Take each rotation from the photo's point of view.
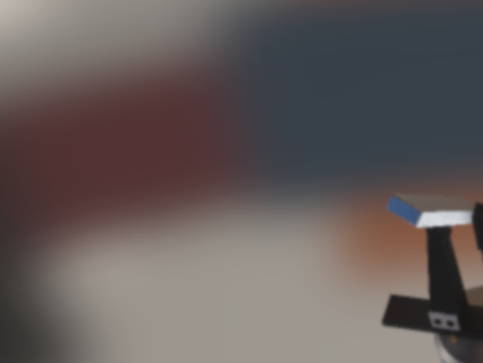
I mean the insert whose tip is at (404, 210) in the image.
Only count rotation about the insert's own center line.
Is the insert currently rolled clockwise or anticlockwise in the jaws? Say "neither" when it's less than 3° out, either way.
Clockwise
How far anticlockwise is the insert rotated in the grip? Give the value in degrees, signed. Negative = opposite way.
-23
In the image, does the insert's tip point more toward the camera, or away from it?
Toward
